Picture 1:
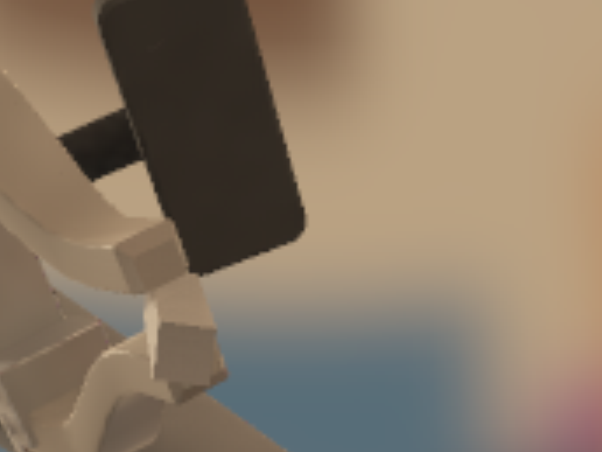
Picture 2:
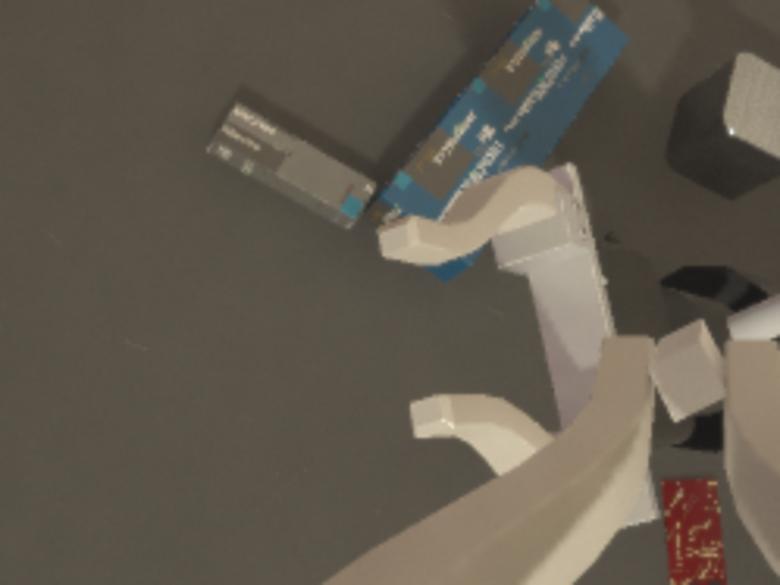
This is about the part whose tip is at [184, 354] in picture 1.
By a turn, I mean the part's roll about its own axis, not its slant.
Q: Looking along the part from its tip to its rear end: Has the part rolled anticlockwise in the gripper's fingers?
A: no
